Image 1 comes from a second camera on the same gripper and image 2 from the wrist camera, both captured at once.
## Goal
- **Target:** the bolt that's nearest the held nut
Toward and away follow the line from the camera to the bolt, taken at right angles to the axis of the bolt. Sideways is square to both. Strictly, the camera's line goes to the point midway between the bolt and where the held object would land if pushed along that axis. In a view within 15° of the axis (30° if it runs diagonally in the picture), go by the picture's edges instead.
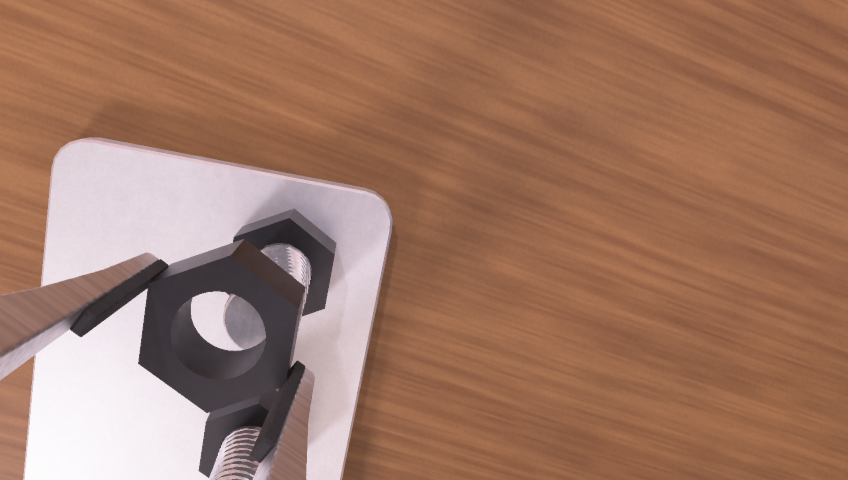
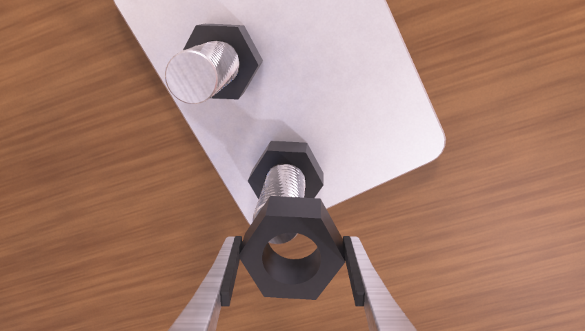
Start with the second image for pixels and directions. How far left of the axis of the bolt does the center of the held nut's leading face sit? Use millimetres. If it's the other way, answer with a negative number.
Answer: -6

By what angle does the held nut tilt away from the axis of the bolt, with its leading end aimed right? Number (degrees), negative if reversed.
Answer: -1
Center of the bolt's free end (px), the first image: [260, 320]
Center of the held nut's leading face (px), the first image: [233, 311]
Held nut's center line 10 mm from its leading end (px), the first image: [222, 329]
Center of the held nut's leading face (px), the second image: [293, 235]
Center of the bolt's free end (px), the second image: [276, 223]
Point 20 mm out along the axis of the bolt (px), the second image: [269, 256]
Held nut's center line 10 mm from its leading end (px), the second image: [292, 252]
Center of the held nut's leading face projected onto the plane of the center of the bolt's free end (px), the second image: [295, 226]
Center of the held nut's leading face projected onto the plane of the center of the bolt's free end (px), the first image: [239, 301]

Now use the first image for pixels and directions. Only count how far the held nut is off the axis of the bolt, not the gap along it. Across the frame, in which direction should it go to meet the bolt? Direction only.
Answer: right
